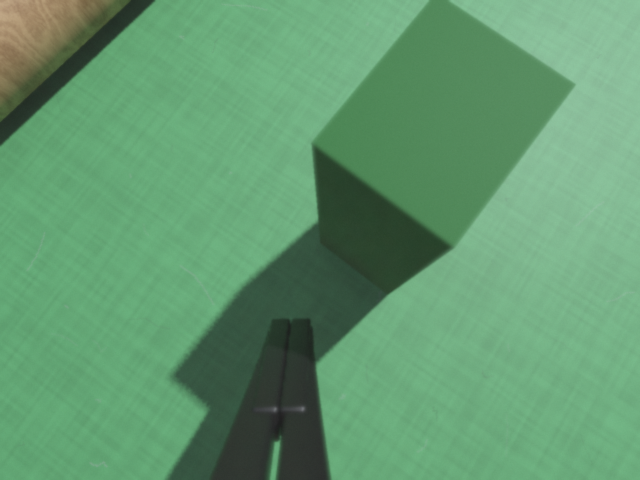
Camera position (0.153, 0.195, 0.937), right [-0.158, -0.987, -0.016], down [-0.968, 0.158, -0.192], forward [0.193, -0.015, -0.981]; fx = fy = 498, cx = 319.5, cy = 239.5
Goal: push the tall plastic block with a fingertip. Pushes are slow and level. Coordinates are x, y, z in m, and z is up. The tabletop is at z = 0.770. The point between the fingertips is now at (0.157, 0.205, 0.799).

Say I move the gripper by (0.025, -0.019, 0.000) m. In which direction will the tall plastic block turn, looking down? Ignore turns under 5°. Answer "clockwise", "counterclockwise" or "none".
clockwise

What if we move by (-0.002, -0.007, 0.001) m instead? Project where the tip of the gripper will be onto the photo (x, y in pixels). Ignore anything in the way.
(317, 335)

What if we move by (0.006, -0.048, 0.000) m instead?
(458, 281)

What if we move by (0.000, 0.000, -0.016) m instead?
(295, 331)

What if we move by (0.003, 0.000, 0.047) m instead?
(270, 312)

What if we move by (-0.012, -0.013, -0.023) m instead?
(341, 363)
